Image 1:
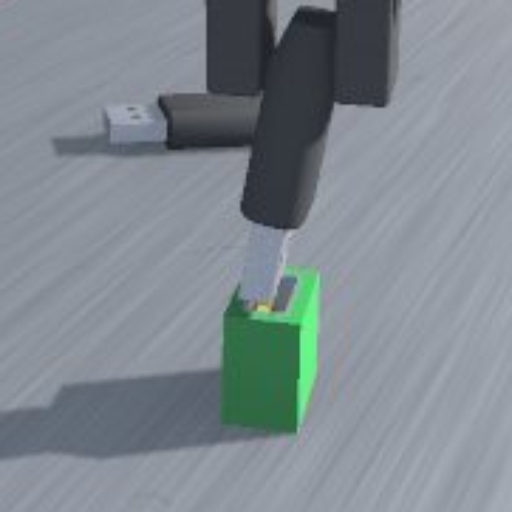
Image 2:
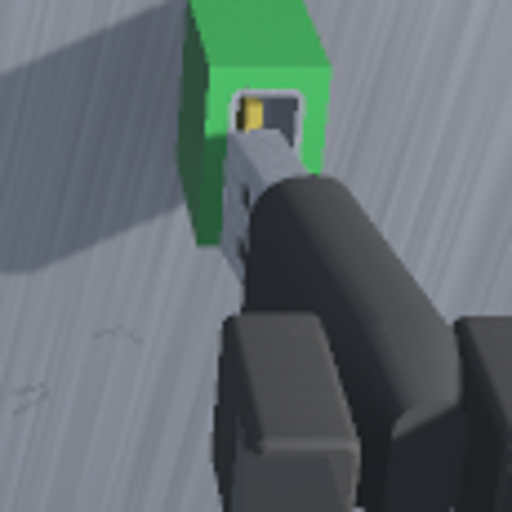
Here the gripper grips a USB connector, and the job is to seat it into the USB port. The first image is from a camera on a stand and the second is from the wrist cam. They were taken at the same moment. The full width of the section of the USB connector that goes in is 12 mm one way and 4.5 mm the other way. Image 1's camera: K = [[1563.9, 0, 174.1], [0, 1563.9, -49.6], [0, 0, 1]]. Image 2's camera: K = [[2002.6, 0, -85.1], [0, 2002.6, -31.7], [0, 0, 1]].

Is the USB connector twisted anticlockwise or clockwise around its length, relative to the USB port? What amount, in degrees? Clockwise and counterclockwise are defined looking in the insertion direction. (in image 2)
0°

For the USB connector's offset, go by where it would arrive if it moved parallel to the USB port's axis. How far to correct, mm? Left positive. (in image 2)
-2.0 mm

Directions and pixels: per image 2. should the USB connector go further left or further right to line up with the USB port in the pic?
further right

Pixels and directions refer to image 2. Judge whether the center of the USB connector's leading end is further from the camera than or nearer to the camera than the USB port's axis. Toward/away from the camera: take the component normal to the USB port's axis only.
further

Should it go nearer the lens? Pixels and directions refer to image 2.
Yes

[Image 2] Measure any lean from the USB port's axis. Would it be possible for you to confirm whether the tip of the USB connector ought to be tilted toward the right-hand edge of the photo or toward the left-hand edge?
It ought to be tilted toward the right-hand edge.

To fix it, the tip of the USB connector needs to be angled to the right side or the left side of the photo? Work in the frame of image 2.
It needs to be angled to the right side.
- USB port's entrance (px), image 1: (273, 293)
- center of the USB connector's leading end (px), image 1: (260, 286)
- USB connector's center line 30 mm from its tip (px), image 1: (302, 83)
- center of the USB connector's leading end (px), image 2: (248, 189)
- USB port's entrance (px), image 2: (262, 159)
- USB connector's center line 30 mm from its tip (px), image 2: (375, 386)
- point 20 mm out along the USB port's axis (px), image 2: (302, 281)
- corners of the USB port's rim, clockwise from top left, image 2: (238, 94), (298, 94), (286, 221), (228, 221)
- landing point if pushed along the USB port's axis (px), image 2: (245, 179)
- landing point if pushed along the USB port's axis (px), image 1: (260, 297)

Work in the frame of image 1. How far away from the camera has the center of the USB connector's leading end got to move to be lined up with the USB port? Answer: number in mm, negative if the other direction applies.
1.8

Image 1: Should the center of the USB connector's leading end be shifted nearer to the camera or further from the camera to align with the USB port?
further
